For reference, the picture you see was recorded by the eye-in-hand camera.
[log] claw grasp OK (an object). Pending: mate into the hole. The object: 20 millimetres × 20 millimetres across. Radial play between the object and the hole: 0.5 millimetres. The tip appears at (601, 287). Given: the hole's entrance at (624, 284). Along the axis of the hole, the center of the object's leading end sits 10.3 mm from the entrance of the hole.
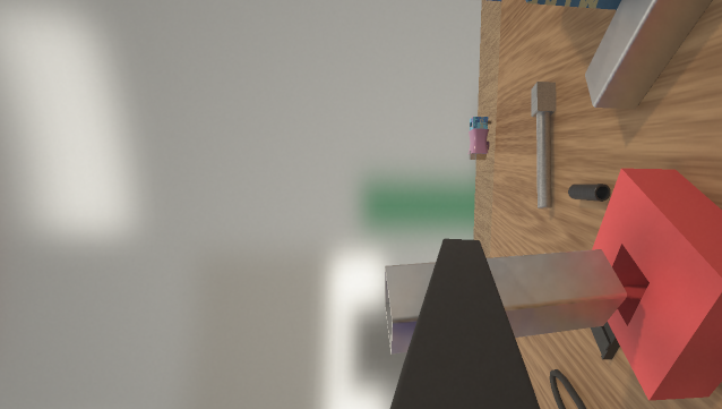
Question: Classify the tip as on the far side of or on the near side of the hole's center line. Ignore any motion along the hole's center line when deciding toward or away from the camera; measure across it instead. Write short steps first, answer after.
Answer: Tip at (601, 287), hole at (624, 284)
Gap along the axis ≈ 10.3 mm
Pushed straight in, it lands at (628, 287)
Its miss has a component of 4.1 px to the near side
Scale that way ≈ 1.54 px/mm
Offset = 4.1 / 1.54 = 2.7 mm
=> Near side

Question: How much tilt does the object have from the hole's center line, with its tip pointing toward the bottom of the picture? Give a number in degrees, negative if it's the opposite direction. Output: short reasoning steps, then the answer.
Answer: Tip at (601, 287)
50 mm back along its center line: (462, 302)
If it were straight, that would be at (458, 290)
The difference has a component of 11.5 px toward the bottom of the picture
At about 3.11 px/mm, that's 11.5 / 3.11 = 3.7 mm
Its rear end leans asin(3.7 / 50) = 4° that way, so its tip points toward the top of the picture
=> -4

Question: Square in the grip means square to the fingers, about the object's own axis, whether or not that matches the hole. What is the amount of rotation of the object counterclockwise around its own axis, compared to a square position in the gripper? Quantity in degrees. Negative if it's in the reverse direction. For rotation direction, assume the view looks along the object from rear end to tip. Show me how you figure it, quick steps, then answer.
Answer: Across its tip, its midline runs from (589, 265) to (614, 312)
Square in the fingers, that would run from (585, 273) to (618, 304)
So it's rolled about 23° clockwise
=> -23

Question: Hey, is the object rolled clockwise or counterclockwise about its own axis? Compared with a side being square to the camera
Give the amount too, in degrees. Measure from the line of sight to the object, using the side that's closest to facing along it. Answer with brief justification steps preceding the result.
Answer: Across its tip, its midline runs from (589, 265) to (614, 312)
Square to the camera, that would run from (596, 259) to (605, 317)
So it's rolled about 32° counterclockwise
=> 32° counterclockwise

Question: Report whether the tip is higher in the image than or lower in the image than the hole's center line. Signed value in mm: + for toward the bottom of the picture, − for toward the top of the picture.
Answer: 1.1

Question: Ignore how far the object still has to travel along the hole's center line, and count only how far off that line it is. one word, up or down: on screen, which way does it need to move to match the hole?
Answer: up

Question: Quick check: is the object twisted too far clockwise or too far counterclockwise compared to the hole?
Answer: clockwise

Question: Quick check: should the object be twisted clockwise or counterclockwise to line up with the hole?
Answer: counterclockwise

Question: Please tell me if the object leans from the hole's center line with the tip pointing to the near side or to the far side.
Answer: Far side

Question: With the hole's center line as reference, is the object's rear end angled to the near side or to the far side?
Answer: Near side

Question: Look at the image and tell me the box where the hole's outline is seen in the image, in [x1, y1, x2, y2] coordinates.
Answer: [604, 243, 649, 326]

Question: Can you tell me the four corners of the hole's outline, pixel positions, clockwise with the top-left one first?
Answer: (621, 243), (649, 282), (627, 326), (604, 285)

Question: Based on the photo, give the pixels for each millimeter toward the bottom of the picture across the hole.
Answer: 2.8

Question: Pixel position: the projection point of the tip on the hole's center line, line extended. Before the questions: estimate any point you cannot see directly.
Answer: (597, 284)
